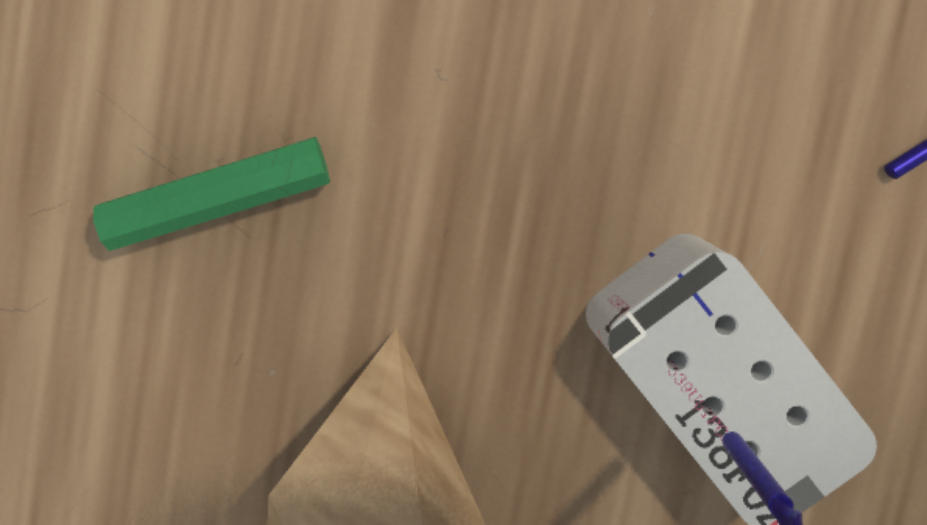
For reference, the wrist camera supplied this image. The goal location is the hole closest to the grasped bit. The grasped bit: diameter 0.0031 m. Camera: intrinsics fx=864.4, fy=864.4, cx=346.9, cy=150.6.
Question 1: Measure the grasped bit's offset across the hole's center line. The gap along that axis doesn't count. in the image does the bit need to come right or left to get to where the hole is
right
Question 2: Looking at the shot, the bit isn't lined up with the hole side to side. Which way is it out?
Left
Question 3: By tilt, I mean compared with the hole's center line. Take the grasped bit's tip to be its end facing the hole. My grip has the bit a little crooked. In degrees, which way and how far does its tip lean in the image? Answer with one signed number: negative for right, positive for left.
-8°
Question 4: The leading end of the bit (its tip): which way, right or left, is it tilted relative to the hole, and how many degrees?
Right, 8°
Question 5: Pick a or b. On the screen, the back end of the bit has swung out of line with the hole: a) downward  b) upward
b
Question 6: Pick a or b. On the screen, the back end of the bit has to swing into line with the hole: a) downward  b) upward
a
